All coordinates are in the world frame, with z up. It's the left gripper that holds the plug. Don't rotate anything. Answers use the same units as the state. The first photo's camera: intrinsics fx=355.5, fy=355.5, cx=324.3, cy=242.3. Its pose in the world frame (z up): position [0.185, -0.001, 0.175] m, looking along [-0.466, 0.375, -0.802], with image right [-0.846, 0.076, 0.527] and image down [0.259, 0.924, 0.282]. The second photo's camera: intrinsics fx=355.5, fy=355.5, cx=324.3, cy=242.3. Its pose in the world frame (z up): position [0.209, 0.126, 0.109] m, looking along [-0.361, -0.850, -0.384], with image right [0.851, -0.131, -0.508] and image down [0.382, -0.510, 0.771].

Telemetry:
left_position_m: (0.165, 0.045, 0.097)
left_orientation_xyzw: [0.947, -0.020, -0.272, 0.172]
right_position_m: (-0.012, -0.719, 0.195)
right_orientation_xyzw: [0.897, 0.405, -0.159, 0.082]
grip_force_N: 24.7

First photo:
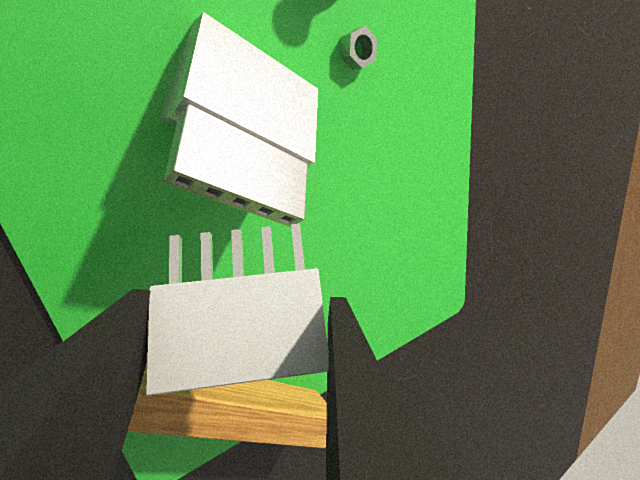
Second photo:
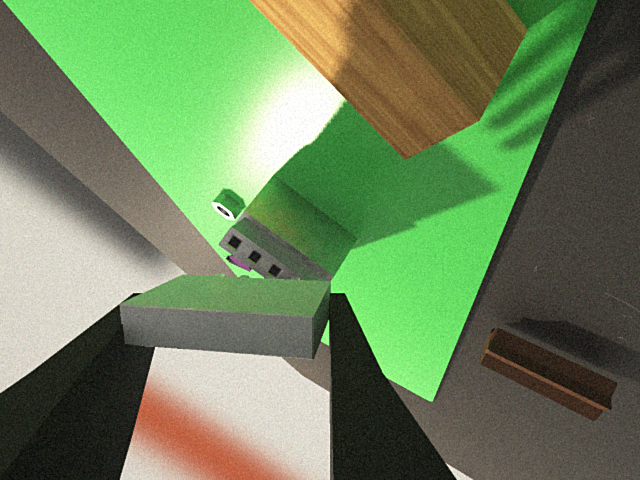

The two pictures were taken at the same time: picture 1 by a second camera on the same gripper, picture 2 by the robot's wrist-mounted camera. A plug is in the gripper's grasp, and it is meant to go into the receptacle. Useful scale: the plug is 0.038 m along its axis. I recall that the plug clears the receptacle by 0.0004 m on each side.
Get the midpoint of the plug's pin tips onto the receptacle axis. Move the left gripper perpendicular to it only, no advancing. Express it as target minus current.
(0.000, 0.000, 0.000)

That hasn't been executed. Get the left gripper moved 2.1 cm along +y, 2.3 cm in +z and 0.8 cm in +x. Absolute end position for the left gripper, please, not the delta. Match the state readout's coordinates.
(0.173, 0.066, 0.120)

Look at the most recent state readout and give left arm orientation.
[0.947, -0.020, -0.272, 0.172]
